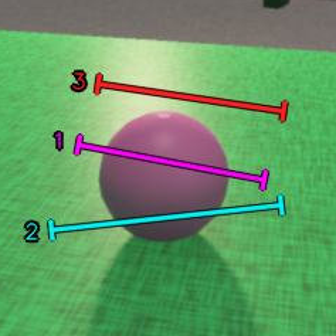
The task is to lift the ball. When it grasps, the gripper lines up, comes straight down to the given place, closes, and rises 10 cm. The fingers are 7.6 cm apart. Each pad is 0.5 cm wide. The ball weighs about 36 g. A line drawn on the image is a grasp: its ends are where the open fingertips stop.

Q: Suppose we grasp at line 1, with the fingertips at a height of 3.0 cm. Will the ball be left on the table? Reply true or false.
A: false
